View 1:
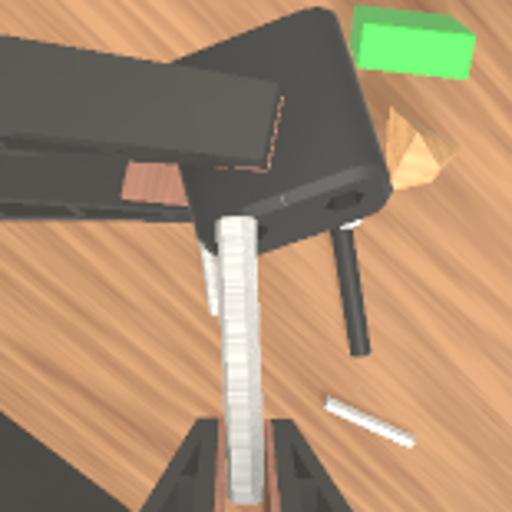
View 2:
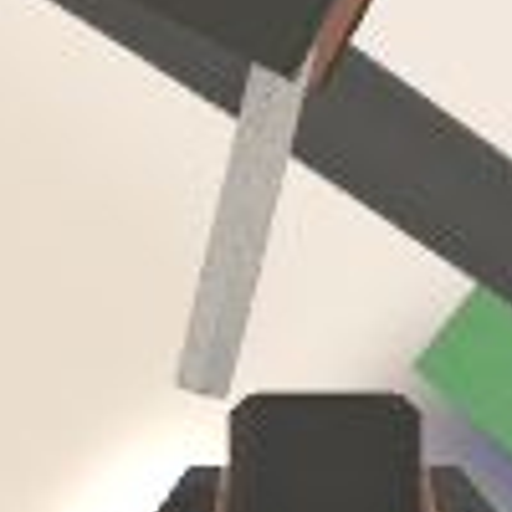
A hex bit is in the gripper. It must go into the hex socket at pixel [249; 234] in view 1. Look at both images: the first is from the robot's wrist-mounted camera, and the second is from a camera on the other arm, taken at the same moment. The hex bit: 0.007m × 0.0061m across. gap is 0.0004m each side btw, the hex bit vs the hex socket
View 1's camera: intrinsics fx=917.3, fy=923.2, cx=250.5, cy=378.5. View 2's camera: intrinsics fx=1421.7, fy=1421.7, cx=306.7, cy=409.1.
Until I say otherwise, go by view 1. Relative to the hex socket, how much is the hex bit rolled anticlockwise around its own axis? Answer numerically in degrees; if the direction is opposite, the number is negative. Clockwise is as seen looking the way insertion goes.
1
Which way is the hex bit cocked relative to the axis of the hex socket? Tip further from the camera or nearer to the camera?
nearer
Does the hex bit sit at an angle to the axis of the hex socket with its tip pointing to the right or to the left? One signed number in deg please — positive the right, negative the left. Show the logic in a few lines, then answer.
Tip at (235, 217)
30 mm back along its center line: (242, 390)
If it were straight, that would be at (280, 379)
The difference has a component of 41.2 px to the left
At about 5.83 px/mm, that's 41.2 / 5.83 = 7.1 mm
Its back end leans asin(7.1 / 30) = 14° that way, so its tip points to the right
So: 14
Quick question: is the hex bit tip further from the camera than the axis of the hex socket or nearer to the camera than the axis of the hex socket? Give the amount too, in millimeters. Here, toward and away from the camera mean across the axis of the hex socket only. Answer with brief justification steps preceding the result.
View 1: tip at (235, 217), hex socket at (249, 234)
View 2: tip at (200, 390), hex socket at (305, 401)
Let g be the gap along the axis, d the offset away from view 1's camera, and s the offset to the right in view 1
s ≈ -1.7 mm
In view 1 it looks -3.5 mm out along the axis: 0.92 g + 0.39 d = -3.5
In view 2 it looks -11.6 mm across the axis (right is positive): 0.99 d + 0.15 s = -11.6
Solving: g = 1.1 mm, d = -11.5 mm
So: nearer, 11.5 mm
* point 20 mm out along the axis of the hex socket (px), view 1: (277, 333)
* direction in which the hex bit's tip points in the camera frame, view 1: [-0.04, -1.00, -0.05]
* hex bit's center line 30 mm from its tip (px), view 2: (267, 125)
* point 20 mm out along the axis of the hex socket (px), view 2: (305, 226)
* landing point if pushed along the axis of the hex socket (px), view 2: (200, 400)
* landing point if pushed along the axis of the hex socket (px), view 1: (234, 212)
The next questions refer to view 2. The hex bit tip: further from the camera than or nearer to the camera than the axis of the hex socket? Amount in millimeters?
further, 0.5 mm
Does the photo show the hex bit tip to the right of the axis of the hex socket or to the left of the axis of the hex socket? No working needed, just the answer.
left
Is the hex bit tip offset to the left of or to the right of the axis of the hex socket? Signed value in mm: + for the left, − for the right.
11.6
